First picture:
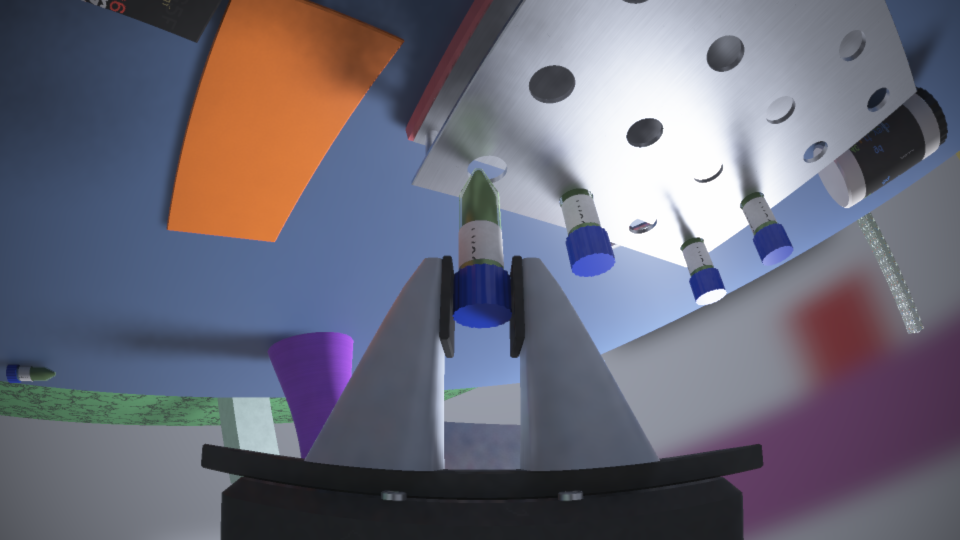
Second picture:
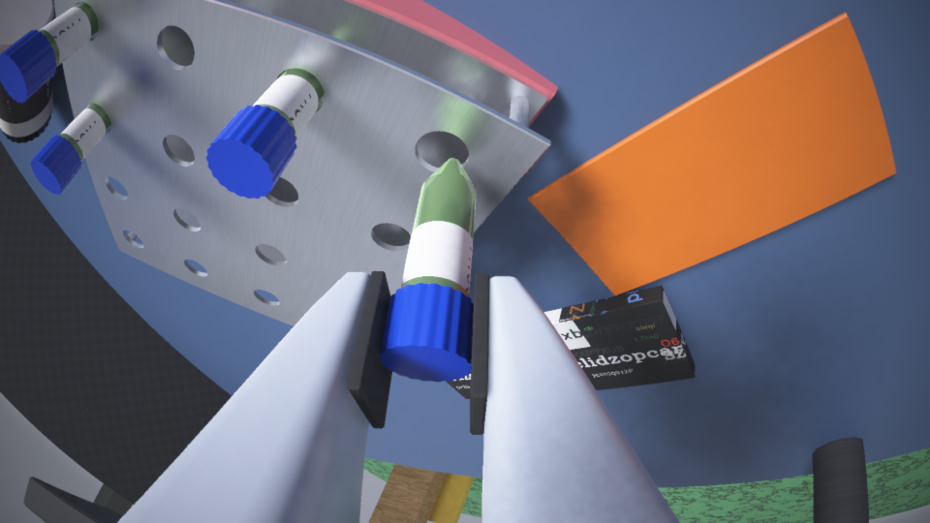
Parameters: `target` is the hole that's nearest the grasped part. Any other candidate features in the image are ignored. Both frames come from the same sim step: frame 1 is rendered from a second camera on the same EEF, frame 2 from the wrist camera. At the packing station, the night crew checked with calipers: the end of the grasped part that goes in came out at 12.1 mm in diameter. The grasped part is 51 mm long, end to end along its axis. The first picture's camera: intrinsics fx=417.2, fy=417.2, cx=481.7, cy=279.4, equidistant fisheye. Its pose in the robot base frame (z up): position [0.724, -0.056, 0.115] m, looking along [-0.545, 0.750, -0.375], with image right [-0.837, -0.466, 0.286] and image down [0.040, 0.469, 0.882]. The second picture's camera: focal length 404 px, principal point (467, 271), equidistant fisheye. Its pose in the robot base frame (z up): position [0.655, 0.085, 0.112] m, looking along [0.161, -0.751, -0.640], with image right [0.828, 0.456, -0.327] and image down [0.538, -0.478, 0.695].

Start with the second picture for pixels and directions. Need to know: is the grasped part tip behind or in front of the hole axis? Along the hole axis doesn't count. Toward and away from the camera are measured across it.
Behind
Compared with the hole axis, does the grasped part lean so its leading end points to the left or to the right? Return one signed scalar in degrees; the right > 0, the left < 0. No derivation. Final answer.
-3
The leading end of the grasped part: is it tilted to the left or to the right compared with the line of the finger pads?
Right
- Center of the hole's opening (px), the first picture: (487, 170)
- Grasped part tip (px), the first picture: (478, 171)
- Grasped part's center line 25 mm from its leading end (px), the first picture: (480, 234)
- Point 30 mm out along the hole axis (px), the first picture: (496, 246)
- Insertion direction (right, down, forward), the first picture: [-0.08, -0.87, 0.49]
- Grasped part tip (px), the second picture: (453, 162)
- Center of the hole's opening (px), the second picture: (441, 153)
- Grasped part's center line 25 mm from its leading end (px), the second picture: (441, 243)
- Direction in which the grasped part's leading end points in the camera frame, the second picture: [0.07, -0.81, 0.59]
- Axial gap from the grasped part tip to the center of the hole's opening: 2 mm
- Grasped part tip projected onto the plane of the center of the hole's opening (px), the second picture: (454, 158)
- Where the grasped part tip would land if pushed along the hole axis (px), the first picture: (477, 167)
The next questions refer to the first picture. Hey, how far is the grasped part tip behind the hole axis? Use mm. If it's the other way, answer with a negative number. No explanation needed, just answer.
-2
